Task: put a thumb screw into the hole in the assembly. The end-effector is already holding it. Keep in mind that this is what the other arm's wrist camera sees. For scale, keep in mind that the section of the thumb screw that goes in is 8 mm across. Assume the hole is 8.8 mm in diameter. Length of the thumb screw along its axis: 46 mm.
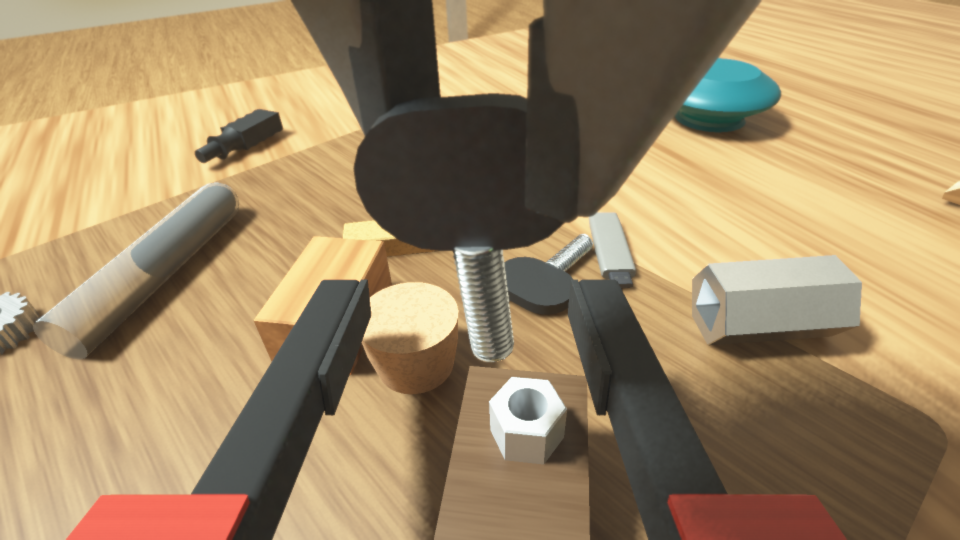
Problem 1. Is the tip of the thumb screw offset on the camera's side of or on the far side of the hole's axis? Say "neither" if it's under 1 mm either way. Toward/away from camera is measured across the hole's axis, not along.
Camera's side
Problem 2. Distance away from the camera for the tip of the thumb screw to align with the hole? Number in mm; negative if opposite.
5.2
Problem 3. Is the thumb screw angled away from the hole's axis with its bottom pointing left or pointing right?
Right
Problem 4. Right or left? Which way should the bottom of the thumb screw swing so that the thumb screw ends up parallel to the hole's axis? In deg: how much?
Left, 5°
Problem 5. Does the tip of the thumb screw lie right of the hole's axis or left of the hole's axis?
Left
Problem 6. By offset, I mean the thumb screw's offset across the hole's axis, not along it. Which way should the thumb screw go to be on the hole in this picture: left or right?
right
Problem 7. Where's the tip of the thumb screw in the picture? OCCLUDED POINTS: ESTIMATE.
[493, 347]
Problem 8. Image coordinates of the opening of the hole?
[527, 404]
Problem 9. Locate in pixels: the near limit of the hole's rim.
[528, 421]
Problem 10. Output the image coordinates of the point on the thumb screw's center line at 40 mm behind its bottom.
[460, 144]
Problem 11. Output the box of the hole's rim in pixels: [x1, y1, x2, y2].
[507, 388, 547, 421]
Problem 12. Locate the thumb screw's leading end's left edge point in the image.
[472, 348]
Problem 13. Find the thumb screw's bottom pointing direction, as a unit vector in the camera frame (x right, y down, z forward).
[0.12, 0.78, 0.61]
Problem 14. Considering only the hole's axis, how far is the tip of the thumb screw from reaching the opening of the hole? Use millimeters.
23.9 mm
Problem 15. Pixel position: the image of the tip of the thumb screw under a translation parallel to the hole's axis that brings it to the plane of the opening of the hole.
[495, 423]
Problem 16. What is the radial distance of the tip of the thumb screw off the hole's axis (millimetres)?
8.7 mm
